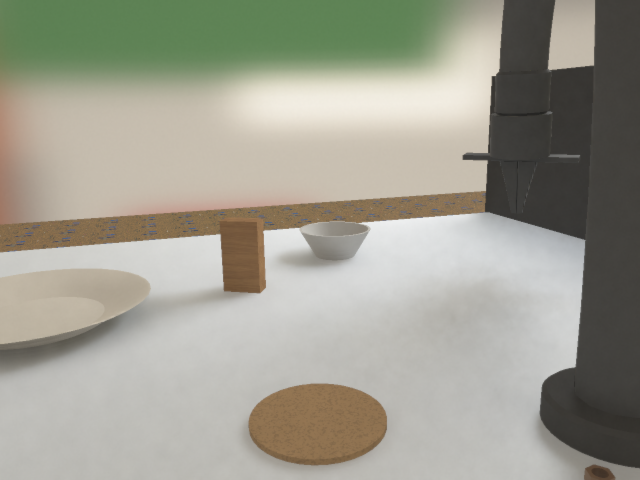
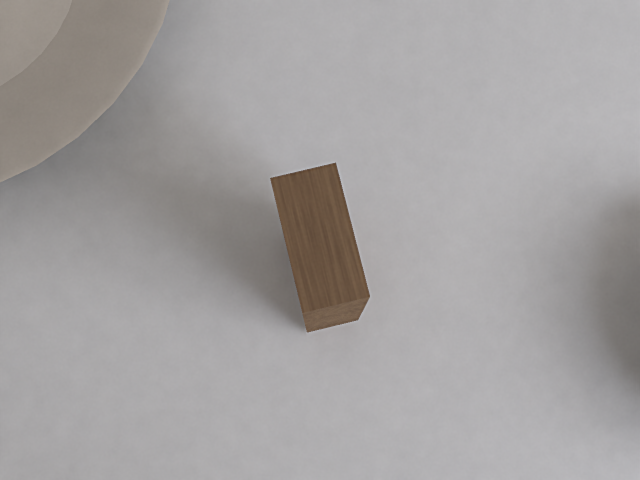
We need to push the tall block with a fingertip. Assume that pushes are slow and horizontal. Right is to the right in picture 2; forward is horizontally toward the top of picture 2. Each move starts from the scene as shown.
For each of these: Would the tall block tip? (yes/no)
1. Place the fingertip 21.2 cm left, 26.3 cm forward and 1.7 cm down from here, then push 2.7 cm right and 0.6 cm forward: yes
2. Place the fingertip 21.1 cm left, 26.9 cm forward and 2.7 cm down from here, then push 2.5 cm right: yes
